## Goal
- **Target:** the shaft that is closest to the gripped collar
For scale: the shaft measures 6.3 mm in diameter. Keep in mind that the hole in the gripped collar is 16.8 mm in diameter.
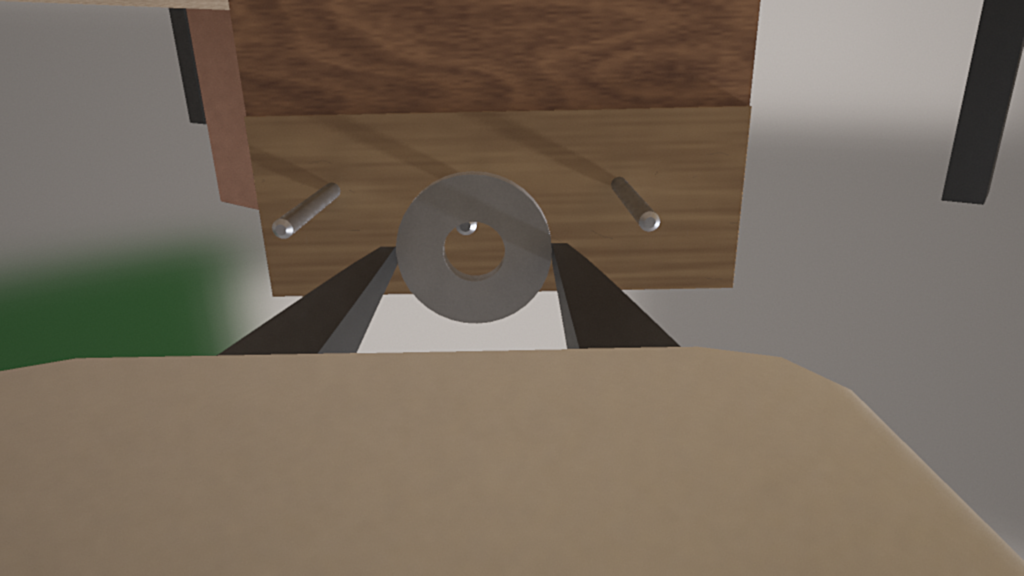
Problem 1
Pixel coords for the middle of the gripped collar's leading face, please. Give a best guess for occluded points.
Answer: (474, 246)
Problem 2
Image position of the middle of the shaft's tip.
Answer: (465, 226)
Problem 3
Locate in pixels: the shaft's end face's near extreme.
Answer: (466, 220)
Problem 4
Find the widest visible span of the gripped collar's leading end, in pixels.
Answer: 152
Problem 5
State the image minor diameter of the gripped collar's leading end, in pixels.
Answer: 144
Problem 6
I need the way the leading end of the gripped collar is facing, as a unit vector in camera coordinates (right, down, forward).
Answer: [0.00, -0.34, 0.94]
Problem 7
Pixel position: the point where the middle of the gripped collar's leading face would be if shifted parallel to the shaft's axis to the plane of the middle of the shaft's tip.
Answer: (478, 227)
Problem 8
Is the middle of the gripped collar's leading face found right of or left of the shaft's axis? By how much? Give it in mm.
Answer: 4 mm right
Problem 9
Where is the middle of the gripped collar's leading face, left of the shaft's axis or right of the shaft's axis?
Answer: Right
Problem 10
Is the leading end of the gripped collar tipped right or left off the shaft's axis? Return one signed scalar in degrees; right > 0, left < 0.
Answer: 0
